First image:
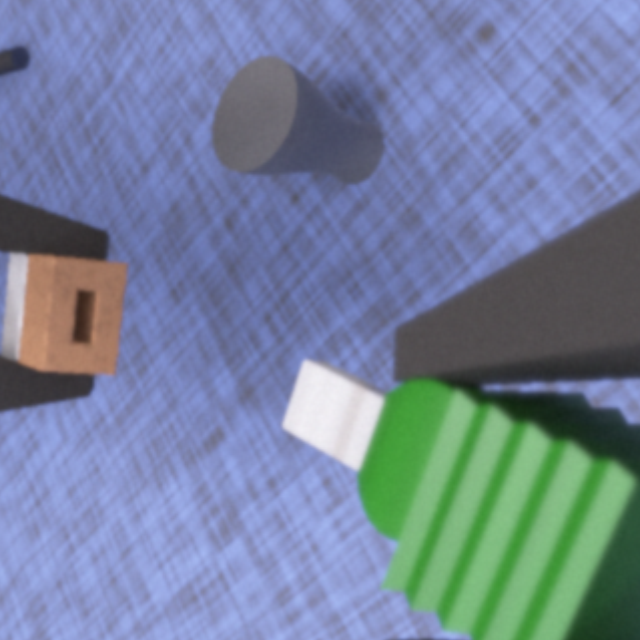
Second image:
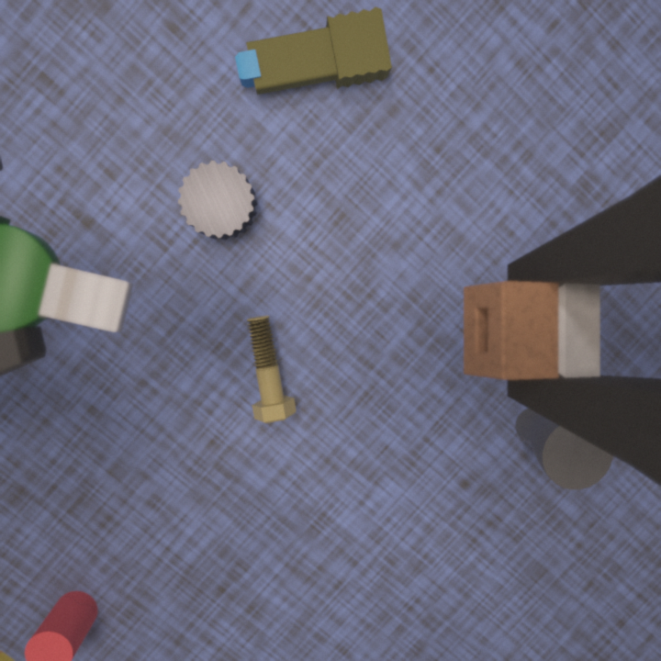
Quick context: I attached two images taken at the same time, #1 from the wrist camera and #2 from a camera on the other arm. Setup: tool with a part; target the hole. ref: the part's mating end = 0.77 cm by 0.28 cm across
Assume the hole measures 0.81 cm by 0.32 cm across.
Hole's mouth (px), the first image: (85, 317)
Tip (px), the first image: (302, 393)
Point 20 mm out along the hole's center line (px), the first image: (135, 327)
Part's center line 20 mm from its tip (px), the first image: (449, 472)
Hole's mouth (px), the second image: (481, 330)
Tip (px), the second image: (125, 307)
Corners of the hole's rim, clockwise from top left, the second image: (476, 309), (486, 308), (486, 352), (476, 351)
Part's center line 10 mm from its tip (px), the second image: (58, 292)
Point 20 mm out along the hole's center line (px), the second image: (385, 330)
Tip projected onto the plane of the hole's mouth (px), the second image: (476, 312)
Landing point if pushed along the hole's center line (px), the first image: (92, 340)
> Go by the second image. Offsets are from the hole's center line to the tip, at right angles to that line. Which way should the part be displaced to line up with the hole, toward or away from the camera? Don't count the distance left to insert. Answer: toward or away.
toward
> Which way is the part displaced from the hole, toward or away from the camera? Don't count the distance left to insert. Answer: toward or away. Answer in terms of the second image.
away
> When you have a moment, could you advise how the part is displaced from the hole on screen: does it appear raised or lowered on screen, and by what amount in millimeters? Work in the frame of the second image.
Raised, 3 mm
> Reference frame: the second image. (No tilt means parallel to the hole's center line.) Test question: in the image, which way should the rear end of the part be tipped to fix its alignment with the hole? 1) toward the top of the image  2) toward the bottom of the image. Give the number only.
2
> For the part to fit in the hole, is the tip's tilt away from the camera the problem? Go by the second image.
No
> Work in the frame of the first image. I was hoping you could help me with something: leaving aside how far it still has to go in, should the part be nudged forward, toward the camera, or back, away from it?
forward
